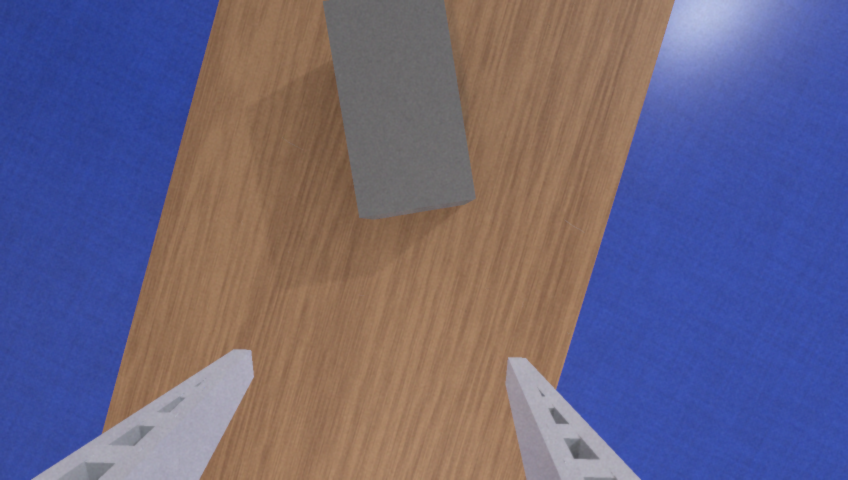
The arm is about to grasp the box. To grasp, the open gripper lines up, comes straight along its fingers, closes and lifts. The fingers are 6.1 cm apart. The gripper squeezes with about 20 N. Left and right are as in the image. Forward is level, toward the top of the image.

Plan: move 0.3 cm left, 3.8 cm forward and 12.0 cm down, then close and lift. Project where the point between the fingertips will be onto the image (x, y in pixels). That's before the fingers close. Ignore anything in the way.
[397, 218]

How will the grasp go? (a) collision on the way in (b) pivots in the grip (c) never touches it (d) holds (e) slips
e
